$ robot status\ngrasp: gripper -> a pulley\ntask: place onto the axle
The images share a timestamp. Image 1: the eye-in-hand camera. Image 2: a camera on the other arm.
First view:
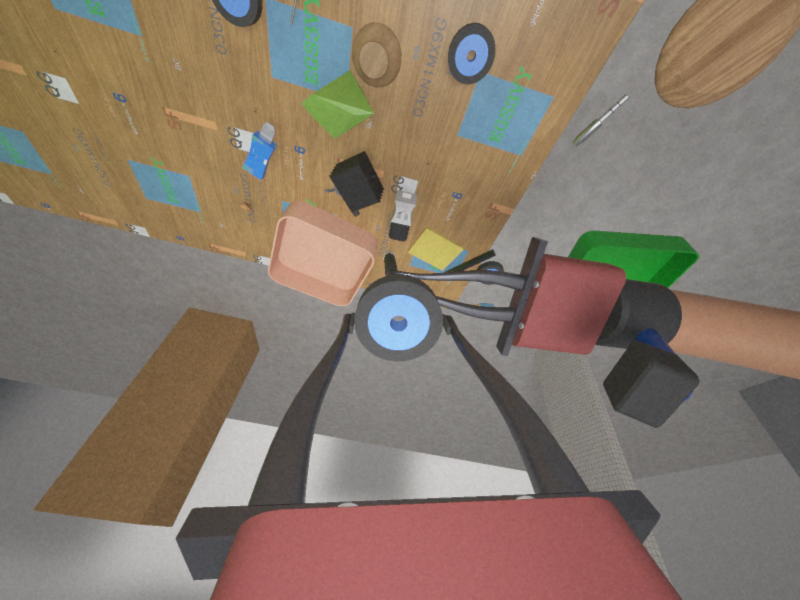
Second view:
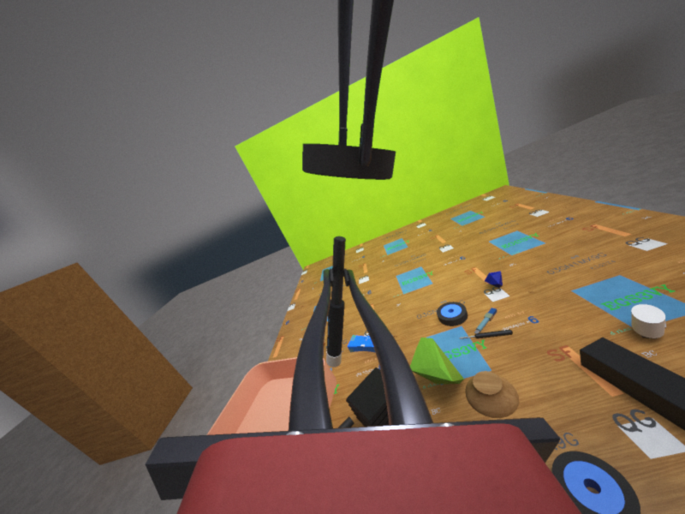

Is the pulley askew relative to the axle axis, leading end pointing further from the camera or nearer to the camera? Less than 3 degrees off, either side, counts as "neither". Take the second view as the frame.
nearer
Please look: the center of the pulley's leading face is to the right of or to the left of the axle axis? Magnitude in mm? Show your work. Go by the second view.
Leading end at (347, 174), axle at (339, 238)
Gap along the axis ≈ 35.2 mm
Pushed straight on, it lands at (343, 237)
Its miss has a component of 4.0 px to the right
Scale that way ≈ 1.71 px/mm
Offset = 4.0 / 1.71 = 2.3 mm
So: right, 2.3 mm
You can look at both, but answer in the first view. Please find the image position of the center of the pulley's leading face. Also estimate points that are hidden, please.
(398, 313)
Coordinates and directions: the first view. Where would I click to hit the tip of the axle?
(394, 293)
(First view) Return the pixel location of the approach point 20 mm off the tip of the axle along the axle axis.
(396, 306)
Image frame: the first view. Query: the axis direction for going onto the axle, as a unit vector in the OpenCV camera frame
[-0.07, -0.40, 0.91]
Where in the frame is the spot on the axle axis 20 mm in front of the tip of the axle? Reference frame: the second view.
(341, 203)
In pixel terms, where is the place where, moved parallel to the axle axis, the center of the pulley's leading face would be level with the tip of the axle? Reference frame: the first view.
(394, 290)
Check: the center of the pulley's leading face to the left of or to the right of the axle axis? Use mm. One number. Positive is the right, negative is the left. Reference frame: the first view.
0.5
